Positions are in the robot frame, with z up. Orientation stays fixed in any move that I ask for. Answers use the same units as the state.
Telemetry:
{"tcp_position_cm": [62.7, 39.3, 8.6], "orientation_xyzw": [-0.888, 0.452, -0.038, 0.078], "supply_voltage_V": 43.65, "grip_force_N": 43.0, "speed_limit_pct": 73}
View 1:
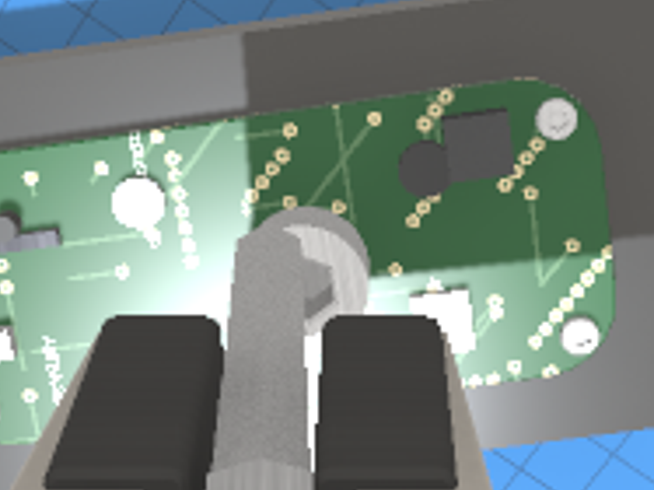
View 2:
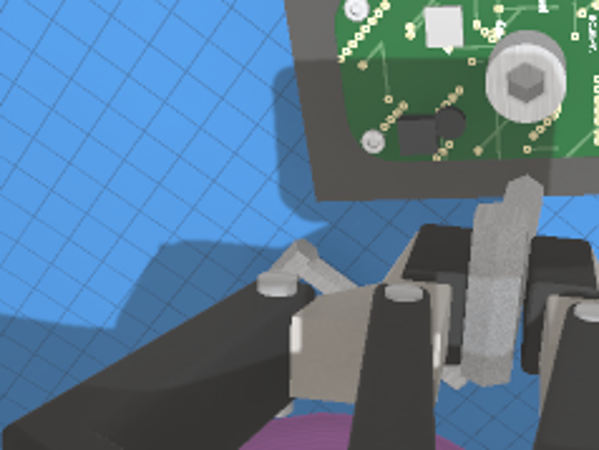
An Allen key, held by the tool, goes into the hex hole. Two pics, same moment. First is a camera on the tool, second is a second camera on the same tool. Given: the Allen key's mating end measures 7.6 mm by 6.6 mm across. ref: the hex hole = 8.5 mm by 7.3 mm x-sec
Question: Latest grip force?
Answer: 43.0 N
